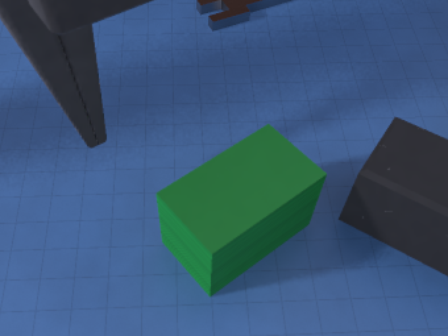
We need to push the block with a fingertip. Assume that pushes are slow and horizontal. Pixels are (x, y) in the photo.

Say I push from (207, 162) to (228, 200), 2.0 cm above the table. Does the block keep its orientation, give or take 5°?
Yes
